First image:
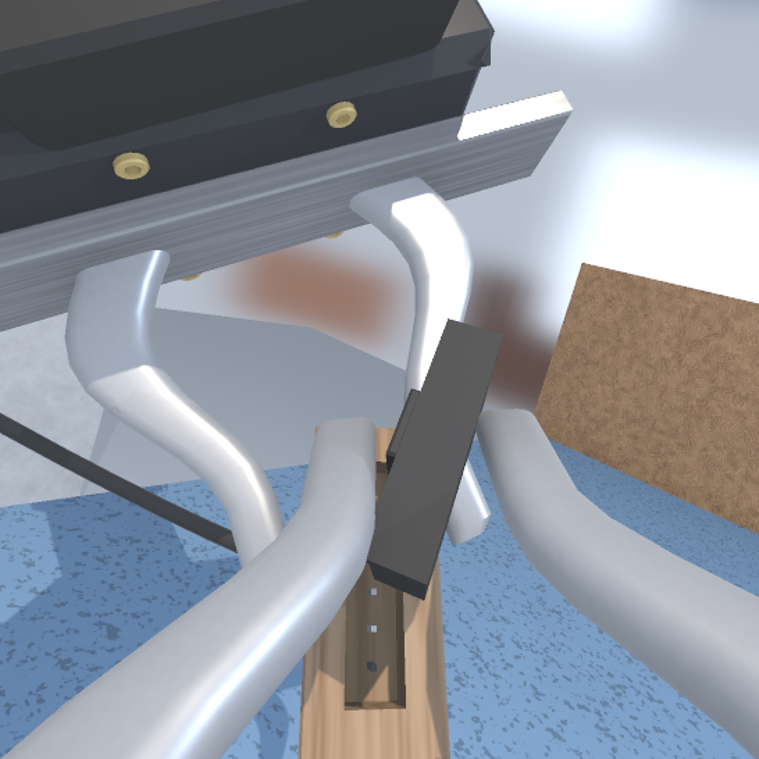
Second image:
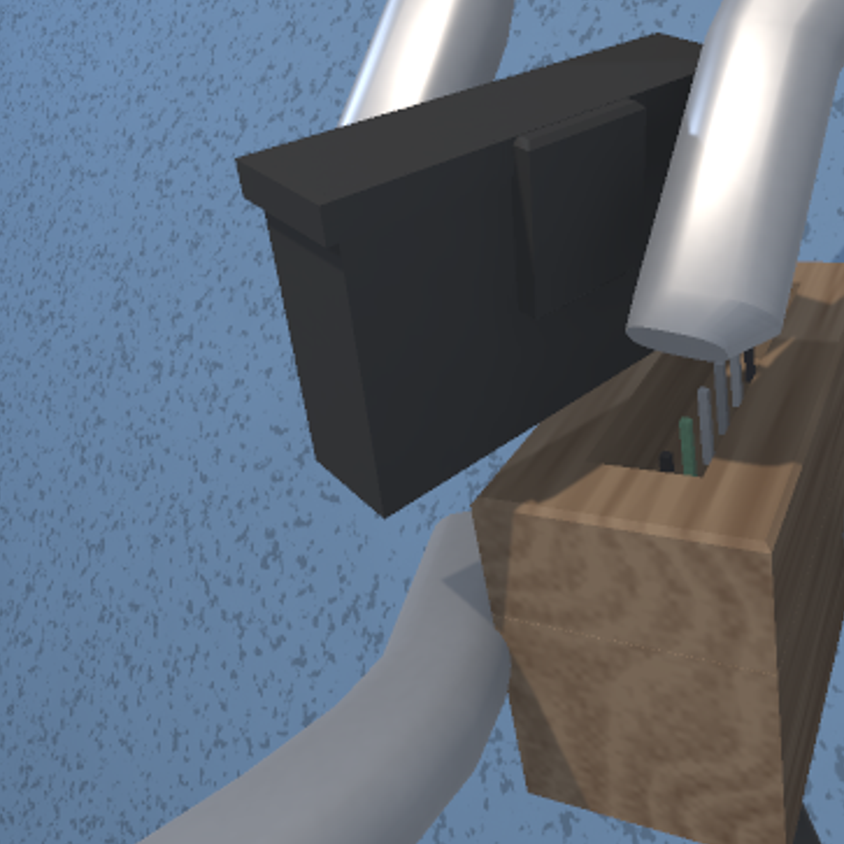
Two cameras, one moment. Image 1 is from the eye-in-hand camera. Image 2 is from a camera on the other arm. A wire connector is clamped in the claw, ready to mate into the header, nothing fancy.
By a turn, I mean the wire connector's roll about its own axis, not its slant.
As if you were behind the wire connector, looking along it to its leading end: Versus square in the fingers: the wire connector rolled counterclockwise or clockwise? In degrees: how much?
clockwise, 24 degrees
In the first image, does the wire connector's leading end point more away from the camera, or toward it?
away
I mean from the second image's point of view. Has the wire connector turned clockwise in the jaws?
yes
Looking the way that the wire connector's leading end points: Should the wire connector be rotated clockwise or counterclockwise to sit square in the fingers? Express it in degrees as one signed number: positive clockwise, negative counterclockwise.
-24
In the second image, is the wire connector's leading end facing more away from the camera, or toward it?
away
